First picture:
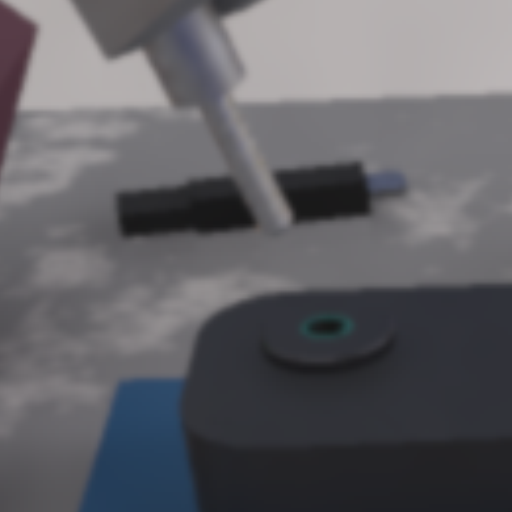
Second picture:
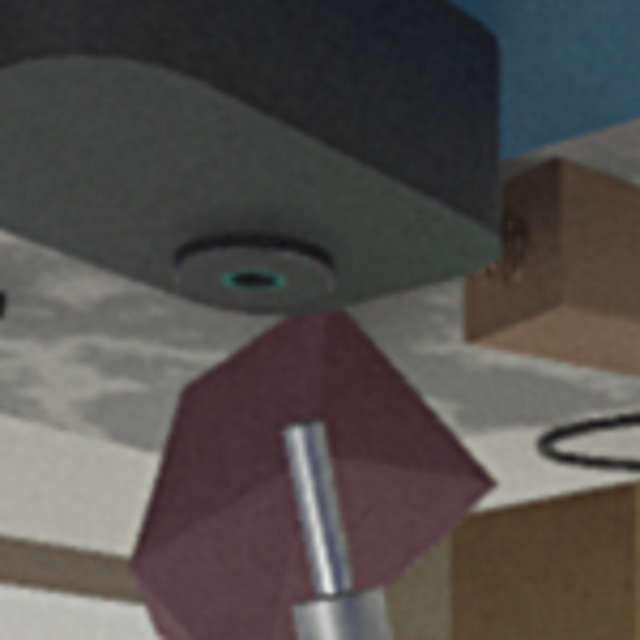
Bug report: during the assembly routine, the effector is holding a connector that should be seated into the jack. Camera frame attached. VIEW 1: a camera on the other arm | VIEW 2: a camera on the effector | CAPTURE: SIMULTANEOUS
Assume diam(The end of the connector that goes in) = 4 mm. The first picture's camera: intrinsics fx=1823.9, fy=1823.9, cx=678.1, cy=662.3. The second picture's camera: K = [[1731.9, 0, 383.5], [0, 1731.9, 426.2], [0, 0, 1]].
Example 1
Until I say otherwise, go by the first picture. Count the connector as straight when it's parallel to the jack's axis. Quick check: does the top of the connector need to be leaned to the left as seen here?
No.
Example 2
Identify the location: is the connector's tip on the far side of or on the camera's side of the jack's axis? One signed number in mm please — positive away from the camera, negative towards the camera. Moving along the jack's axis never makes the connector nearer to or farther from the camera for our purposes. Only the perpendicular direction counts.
-3.7
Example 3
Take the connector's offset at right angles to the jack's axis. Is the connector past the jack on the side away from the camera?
No
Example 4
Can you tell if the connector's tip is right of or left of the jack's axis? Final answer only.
Left
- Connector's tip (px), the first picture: [278, 228]
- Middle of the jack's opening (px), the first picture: [326, 327]
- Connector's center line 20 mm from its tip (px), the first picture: [200, 71]
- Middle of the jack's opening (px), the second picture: [253, 280]
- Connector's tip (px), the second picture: [302, 422]
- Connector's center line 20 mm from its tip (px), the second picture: [341, 616]
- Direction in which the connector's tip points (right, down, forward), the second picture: [-0.20, -0.98, 0.04]
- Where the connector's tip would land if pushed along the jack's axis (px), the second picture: [306, 281]
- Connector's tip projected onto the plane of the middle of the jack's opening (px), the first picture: [295, 344]
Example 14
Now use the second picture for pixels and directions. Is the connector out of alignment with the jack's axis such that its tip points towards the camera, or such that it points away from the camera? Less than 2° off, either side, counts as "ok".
Towards
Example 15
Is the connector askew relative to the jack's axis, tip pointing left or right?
Left
